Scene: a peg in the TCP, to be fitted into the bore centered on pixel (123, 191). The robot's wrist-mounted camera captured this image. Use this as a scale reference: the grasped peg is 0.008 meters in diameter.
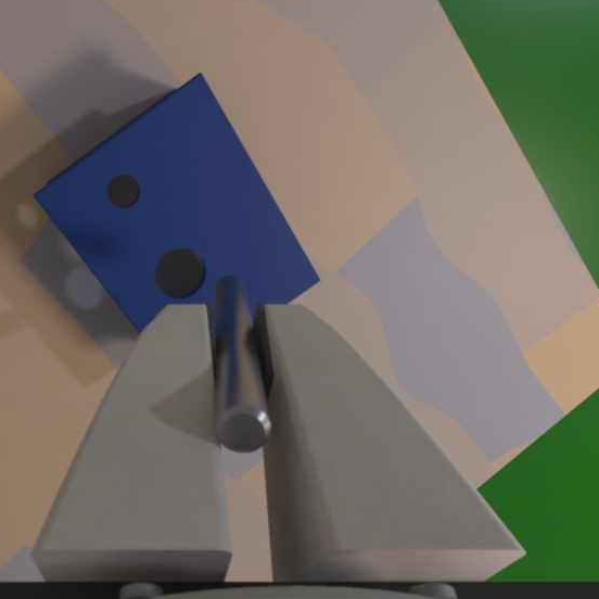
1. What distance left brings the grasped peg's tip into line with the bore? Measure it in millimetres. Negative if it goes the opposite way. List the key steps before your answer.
Tip at [230, 288], bore at [123, 191]
Gap along the axis ≈ 25.2 mm
Pushed straight in, it lands at [205, 264]
Its miss has a component of 81.9 px right
Scale that way ≈ 3.33 px/mm
Offset = 81.9 / 3.33 = 24.6 mm
Final answer: 24.6
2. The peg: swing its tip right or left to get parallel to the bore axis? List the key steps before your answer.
Tip at [230, 288]
50 mm back along its center line: [237, 363]
If it were straight, that would be at [311, 368]
The difference has a component of 71.3 px left
At about 5.13 px/mm, that's 71.3 / 5.13 = 13.9 mm
Its back end leans asin(13.9 / 50) = 16° that way, so its tip points right
Final answer: Left
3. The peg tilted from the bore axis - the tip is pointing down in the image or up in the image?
Down
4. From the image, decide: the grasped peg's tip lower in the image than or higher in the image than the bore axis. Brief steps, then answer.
Tip at [230, 288], bore at [123, 191]
Gap along the axis ≈ 25.2 mm
Pushed straight in, it lands at [205, 264]
Its miss has a component of 75.7 px down in the image
Scale that way ≈ 3.36 px/mm
Offset = 75.7 / 3.36 = 22.5 mm
Final answer: Lower
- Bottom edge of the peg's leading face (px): [229, 299]
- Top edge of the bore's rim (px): [123, 174]
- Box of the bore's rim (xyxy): [107, 174, 139, 208]
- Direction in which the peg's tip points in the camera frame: [0.09, -0.32, 0.94]
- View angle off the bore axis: 11 degrees
